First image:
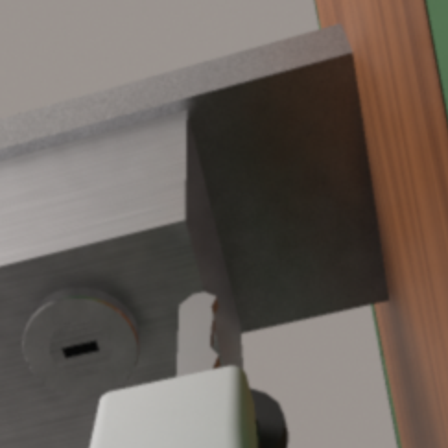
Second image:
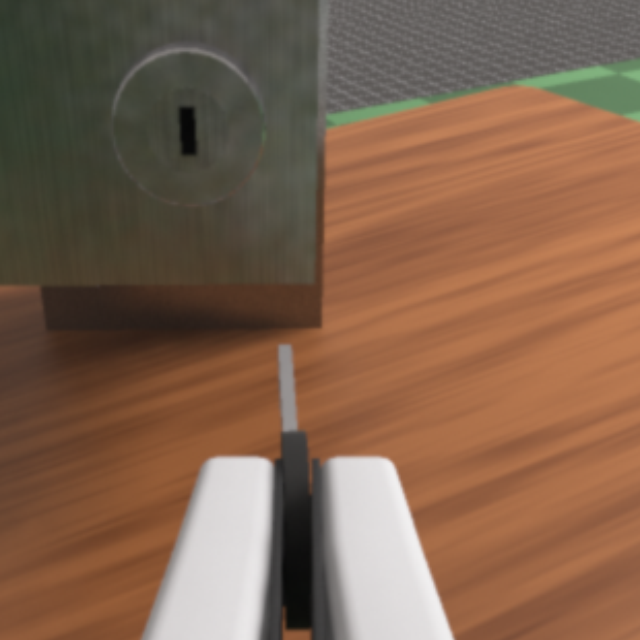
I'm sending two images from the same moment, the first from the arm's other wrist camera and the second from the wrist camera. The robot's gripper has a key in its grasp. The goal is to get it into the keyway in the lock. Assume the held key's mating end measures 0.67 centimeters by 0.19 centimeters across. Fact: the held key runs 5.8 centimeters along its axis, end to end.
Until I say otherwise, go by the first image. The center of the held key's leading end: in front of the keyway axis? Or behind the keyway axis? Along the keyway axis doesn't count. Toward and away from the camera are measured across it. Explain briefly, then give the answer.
The first image: tip at (199, 298), keyway at (80, 349)
The second image: tip at (284, 355), keyway at (187, 131)
Let g be the gap along the axis, d the offset away from the first image's camera, and s the offset to the right in the first image
s ≈ 21.3 mm
In the first image it looks -12.2 mm out along the axis: 0.52 g + 0.85 d - 0.08 s = -12.2
In the second image it looks 22.3 mm across the axis (right is positive): -1.0 d - 0.06 s = 22.3
Solving: g = 18.4 mm, d = -23.6 mm
Final answer: In front
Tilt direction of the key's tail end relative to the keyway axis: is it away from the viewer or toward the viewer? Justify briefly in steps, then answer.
If it were straight, the key would be seen about 28° from end-on
It's seen about 26° from end-on
Its tail end leans 28 - 26 = 2° toward the viewer, so its tip points away from the viewer
Final answer: Toward
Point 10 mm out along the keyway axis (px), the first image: (76, 375)
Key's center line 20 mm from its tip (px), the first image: (199, 353)
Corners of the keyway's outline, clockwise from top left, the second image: (178, 106), (195, 106), (197, 155), (180, 155)
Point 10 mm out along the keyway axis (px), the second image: (182, 153)
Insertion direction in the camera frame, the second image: [0.05, -0.62, 0.78]
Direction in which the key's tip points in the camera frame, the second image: [0.01, -0.62, 0.78]
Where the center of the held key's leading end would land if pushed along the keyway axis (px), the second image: (285, 302)
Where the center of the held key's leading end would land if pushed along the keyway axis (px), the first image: (199, 250)
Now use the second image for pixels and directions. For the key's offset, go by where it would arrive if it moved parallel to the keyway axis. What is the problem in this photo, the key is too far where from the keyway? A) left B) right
B
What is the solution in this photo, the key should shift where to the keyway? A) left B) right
A
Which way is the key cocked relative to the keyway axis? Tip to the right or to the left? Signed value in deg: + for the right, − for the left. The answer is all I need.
-2
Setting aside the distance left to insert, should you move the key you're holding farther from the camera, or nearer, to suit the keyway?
Nearer
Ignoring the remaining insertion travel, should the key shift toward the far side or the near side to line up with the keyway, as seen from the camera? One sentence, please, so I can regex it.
It should shift toward the near side.
